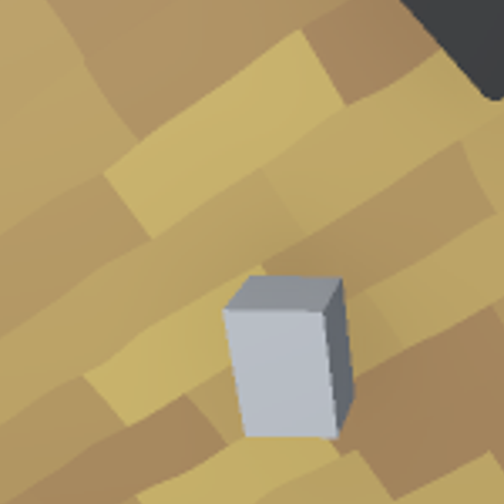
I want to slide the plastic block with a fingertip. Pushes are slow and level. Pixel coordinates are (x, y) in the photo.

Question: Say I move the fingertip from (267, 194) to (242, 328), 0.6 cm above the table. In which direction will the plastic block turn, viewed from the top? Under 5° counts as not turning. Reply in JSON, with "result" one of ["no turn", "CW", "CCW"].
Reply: {"result": "CCW"}
